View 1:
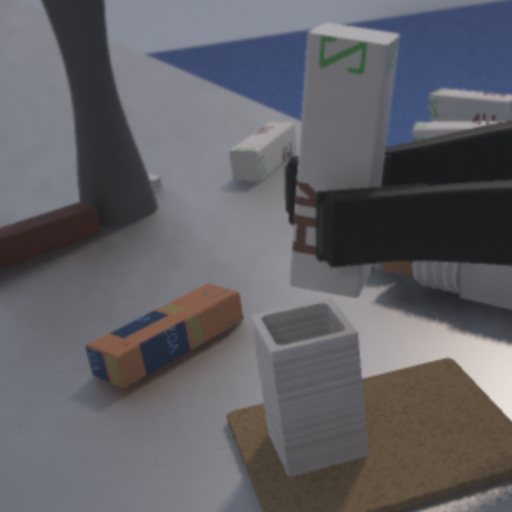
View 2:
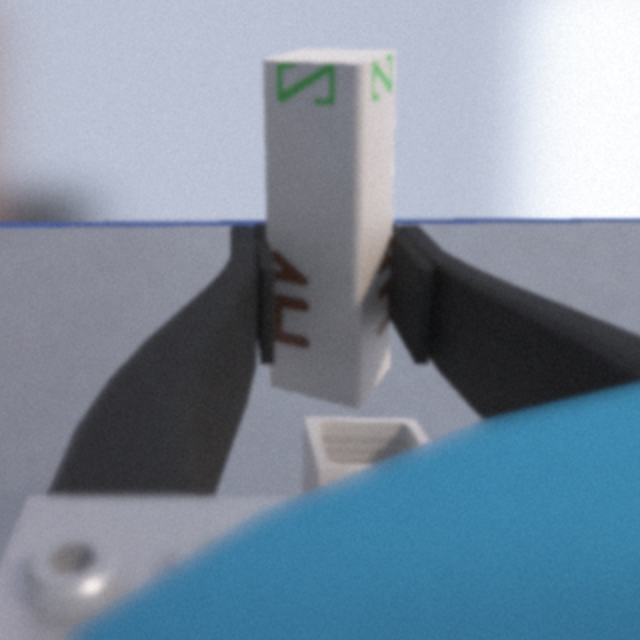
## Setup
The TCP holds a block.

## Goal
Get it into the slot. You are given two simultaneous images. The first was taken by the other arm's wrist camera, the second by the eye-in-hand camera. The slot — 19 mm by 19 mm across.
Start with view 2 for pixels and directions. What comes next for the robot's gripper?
Tilt the block's rear end 10.3° away from the camera, pivoting on its bottom. Turn it 30.5° counterclockwise, as seen from its rear end. Shift the block 8 mm right and 8 mm away from the camera. Then slide it straight in.
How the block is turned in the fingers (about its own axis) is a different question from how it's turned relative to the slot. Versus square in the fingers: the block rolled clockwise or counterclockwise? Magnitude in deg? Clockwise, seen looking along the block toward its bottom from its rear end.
clockwise, 29.9°
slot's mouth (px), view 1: (302, 323)
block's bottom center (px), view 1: (330, 278)
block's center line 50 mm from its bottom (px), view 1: (351, 76)
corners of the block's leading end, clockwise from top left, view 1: (305, 260), (371, 271), (358, 299), (287, 286)
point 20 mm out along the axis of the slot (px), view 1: (294, 254)
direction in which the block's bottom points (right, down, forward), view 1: [-0.12, 0.88, 0.47]
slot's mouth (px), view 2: (370, 441)
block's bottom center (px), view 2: (330, 375)
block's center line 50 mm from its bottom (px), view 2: (330, 109)
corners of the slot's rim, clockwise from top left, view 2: (315, 420), (407, 422), (433, 465), (329, 463)
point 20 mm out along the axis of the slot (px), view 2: (374, 341)
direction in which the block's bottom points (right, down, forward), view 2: [0.04, 0.97, 0.24]
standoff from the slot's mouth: 15 mm
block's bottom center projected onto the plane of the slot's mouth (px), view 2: (328, 455)
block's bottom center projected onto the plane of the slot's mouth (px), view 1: (336, 332)
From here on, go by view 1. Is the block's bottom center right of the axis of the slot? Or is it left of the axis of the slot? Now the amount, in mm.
right, 9 mm
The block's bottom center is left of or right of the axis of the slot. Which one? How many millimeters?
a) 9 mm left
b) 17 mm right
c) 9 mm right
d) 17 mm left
c
